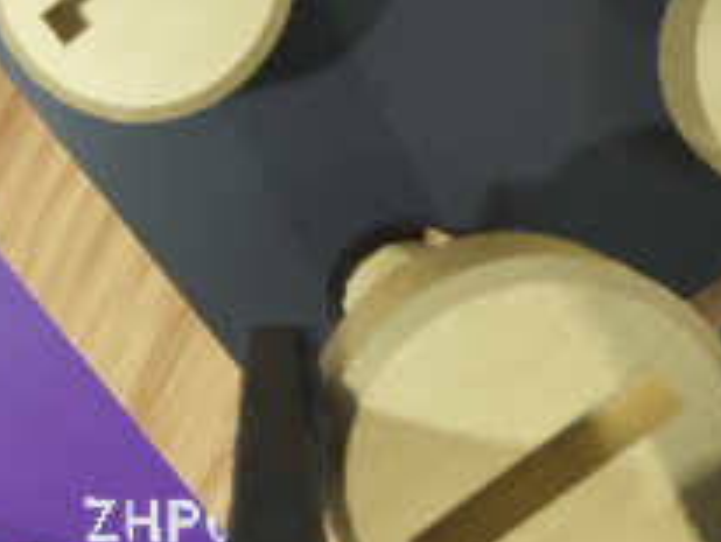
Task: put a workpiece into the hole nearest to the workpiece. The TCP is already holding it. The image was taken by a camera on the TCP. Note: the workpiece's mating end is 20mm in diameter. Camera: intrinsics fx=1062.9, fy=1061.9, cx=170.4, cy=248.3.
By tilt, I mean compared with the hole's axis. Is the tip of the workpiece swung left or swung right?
It's swung left.
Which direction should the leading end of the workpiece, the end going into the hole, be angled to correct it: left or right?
right
